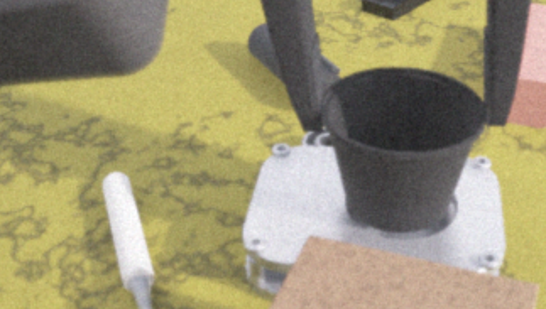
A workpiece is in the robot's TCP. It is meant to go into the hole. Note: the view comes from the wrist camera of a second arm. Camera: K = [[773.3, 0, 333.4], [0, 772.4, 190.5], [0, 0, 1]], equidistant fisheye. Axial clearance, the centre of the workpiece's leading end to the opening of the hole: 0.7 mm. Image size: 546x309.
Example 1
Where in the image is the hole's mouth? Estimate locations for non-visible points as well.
(401, 202)
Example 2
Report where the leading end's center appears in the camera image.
(397, 199)
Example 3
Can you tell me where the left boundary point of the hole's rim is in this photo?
(345, 198)
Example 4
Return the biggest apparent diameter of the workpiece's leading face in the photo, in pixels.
103 px
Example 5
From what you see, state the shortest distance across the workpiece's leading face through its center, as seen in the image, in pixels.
64 px
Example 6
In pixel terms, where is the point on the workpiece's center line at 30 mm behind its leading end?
(403, 118)
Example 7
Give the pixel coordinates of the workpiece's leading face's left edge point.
(346, 195)
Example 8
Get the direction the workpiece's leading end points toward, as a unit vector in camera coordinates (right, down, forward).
[0.00, 0.79, 0.61]
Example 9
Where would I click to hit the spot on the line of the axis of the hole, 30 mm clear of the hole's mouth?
(407, 121)
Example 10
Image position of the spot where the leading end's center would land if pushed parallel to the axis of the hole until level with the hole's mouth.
(397, 200)
